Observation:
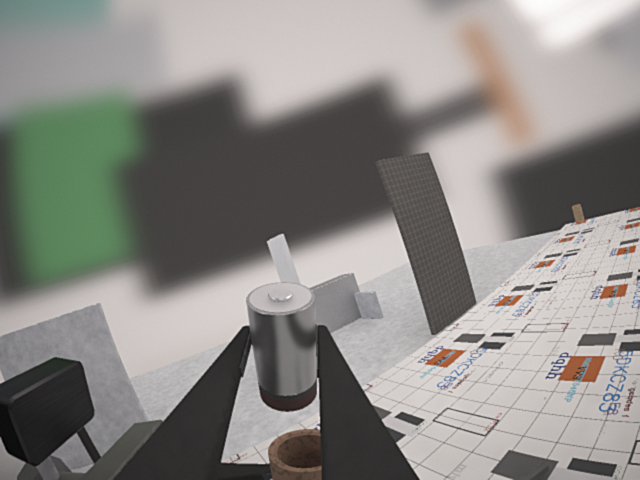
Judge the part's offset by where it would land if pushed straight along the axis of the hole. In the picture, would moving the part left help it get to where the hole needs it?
No

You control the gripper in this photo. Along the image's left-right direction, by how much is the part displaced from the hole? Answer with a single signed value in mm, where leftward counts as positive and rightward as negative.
+5.5 mm

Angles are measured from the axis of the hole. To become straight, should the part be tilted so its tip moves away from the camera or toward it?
It should be tilted so its tip moves toward the camera.

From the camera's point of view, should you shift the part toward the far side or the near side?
The near side
